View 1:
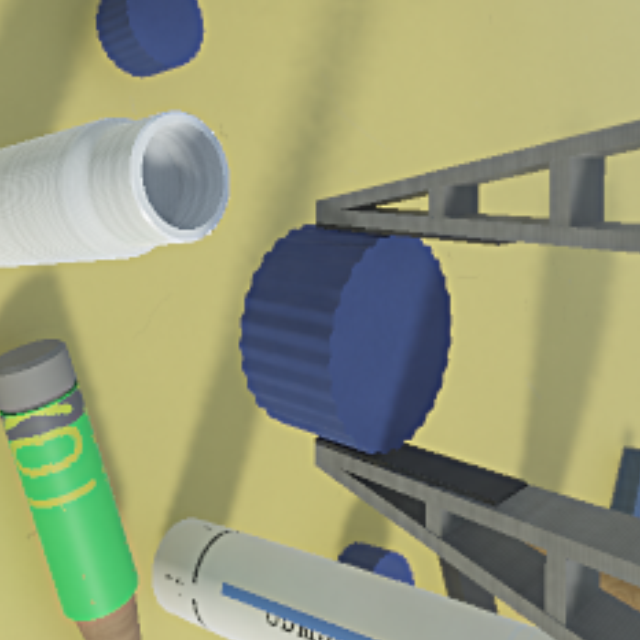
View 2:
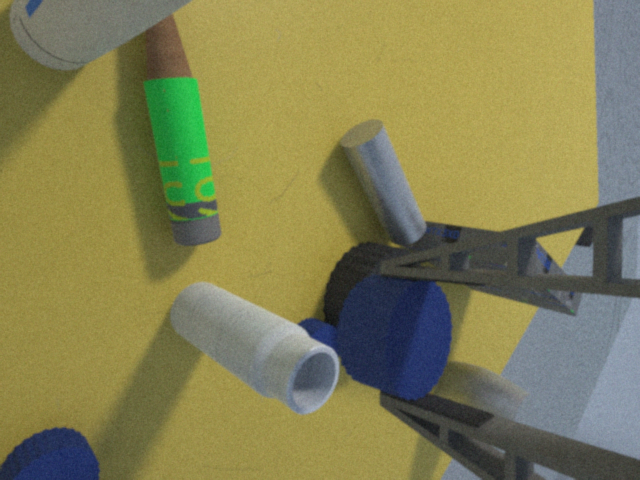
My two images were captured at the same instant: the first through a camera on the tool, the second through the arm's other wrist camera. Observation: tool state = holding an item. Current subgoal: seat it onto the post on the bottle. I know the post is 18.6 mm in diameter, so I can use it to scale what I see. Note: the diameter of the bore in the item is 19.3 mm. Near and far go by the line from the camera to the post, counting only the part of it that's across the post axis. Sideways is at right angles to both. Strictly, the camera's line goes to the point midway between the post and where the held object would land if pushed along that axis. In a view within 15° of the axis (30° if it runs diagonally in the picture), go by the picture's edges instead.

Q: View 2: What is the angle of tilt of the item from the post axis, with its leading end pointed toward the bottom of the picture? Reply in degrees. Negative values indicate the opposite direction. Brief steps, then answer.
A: Leading end at (374, 328)
10 mm back along its center line: (412, 336)
If it were straight, that would be at (411, 343)
The difference has a component of 6.3 px toward the top of the picture
At about 4.88 px/mm, that's 6.3 / 4.88 = 1.3 mm
Its rear end leans asin(1.3 / 10) = 7° that way, so its leading end points toward the bottom of the picture
Answer: 7

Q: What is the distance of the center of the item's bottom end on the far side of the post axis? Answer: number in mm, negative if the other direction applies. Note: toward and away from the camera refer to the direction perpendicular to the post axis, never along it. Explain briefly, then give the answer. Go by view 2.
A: View 2: leading end at (374, 328), post at (315, 380)
View 1: leading end at (308, 322), post at (184, 175)
Let g be the gap along the axis, d the offset away from view 2's camera, and s the offset downward in view 2
s ≈ -17.2 mm
In view 2 it looks 6.0 mm out along the axis: 0.77 g + 0.64 d + 0.06 s = 6.0
In view 1 it looks 11.6 mm out along the axis: 0.67 g - 0.61 d + 0.42 s = 11.6
Solving: g = 18.2 mm, d = -10.9 mm
Answer: -10.9
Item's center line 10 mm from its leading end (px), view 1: (378, 337)
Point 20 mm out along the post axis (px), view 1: (294, 155)
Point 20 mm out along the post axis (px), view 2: (373, 415)
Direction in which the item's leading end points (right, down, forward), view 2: [-0.69, -0.01, 0.73]
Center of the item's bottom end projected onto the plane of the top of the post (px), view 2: (319, 306)
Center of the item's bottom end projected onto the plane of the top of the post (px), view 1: (205, 320)

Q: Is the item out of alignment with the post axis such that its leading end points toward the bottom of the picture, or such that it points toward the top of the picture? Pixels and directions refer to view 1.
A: Up
